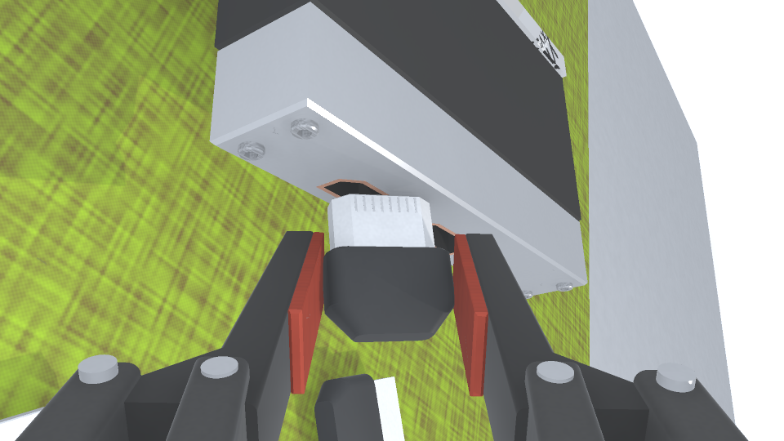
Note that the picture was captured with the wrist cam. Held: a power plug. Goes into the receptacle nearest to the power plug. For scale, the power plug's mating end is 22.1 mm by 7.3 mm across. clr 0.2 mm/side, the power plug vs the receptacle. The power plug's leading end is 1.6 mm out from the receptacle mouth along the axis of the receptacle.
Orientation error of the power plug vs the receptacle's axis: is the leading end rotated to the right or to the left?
left

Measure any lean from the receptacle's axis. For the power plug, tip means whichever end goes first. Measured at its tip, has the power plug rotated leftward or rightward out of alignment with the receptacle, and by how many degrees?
Leftward, 4.3°

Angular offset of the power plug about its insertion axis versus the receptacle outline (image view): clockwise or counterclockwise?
counterclockwise

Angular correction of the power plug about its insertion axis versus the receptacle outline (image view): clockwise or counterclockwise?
clockwise

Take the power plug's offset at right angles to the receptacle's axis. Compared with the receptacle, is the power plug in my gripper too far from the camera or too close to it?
It's too close to the camera.

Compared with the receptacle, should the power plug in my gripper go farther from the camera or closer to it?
It should go farther from the camera.
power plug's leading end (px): [380, 201]
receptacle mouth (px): [369, 200]
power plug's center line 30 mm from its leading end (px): [393, 337]
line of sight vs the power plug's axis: 65.8 degrees
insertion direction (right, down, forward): [-0.02, -0.92, 0.38]
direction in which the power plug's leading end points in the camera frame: [-0.10, -0.92, 0.38]
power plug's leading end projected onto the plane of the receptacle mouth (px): [380, 195]
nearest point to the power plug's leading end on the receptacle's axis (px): [369, 206]
